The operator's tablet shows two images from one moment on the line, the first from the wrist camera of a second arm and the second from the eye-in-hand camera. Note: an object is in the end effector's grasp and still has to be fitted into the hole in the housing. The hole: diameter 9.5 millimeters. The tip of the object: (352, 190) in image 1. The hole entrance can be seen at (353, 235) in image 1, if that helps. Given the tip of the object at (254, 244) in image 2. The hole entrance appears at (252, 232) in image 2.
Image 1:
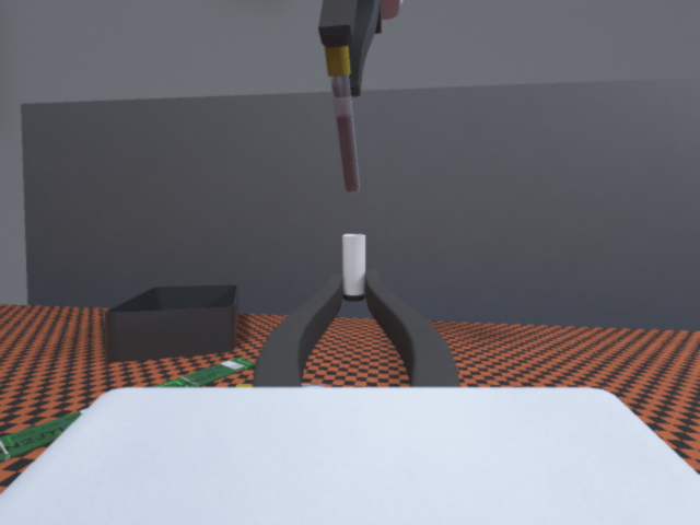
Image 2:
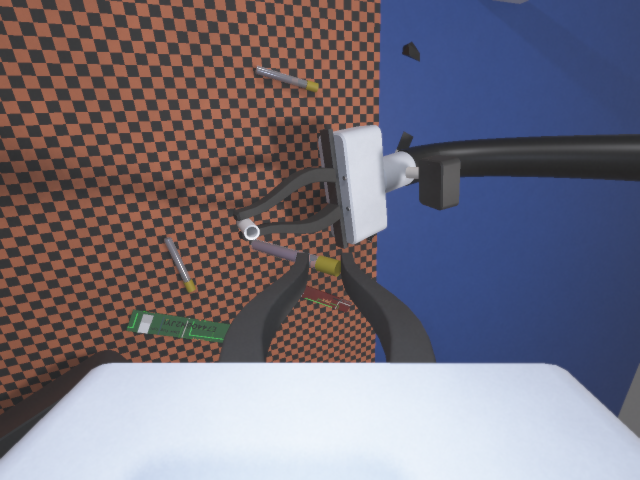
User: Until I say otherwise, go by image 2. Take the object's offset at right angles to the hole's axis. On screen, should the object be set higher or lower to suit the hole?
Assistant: higher
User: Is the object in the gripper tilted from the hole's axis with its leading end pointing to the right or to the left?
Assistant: Left
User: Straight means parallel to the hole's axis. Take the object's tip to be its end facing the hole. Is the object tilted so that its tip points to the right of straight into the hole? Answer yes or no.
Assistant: no
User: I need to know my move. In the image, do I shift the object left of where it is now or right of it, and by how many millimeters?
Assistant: Right of it, 4.4 mm
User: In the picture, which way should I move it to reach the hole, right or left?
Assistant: right
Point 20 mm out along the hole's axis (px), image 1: (354, 199)
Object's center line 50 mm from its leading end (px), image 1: (341, 95)
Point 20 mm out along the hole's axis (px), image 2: (258, 239)
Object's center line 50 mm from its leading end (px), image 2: (308, 260)
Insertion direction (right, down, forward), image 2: [-0.44, -0.29, 0.85]
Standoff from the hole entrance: 25.6 mm
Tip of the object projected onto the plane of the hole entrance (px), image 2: (246, 235)
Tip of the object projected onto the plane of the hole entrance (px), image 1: (352, 234)
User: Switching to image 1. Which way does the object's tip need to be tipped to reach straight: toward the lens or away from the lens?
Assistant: Toward the lens, by 31.0°.
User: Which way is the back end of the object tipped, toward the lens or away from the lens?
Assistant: Toward the lens
